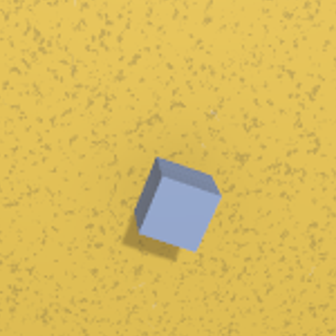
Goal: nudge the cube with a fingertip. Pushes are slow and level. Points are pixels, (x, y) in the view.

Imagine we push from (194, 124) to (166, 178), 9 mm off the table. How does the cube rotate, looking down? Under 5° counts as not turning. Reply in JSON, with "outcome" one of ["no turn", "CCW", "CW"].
{"outcome": "CCW"}
